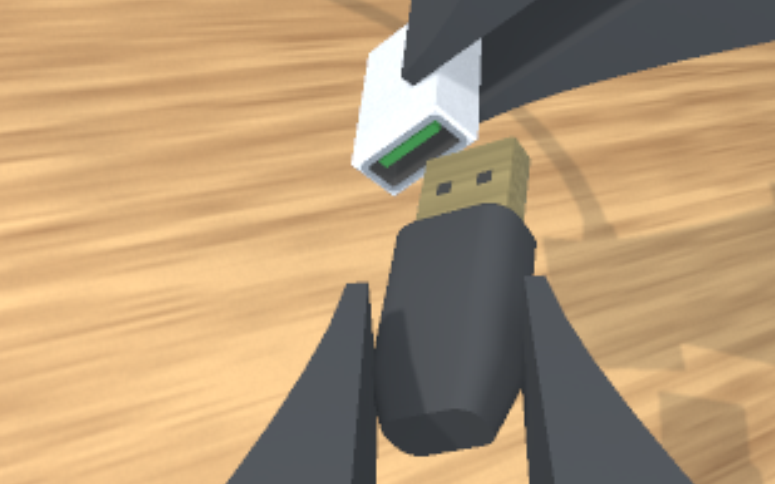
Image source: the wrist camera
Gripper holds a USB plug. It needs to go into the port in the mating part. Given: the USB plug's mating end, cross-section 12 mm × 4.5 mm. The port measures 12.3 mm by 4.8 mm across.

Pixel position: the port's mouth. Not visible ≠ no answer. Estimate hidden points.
(413, 154)

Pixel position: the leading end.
(478, 159)

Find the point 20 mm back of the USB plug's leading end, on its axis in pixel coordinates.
(458, 295)

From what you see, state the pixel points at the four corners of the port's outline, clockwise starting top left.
(366, 167), (435, 119), (461, 140), (393, 187)

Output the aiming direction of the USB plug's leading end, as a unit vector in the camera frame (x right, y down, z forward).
[0.09, -0.71, 0.70]

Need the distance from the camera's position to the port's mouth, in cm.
14.9 cm

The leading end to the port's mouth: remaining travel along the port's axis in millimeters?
6.7 mm

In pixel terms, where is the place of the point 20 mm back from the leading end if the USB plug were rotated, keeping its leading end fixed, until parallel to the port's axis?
(473, 286)

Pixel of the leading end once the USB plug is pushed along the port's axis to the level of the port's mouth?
(479, 122)

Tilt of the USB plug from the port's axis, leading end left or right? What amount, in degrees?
4.4° right

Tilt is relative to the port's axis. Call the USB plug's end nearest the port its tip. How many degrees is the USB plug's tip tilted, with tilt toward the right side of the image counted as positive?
4.4°

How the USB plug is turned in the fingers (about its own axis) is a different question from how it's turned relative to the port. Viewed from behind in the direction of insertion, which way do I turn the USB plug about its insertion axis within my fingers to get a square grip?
Clockwise

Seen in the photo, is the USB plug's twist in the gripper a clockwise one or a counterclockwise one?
It's a counterclockwise twist.

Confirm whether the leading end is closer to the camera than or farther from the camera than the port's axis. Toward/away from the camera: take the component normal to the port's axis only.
closer

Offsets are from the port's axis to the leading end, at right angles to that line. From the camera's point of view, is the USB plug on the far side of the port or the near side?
The near side

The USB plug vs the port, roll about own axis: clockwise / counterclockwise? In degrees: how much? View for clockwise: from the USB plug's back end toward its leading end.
15.5° clockwise

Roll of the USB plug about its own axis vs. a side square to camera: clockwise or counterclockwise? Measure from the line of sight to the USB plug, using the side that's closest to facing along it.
counterclockwise

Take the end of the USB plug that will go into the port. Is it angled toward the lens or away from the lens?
Toward the lens

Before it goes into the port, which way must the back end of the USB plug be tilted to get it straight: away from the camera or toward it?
The back end must be tilted 5.2° toward the camera.
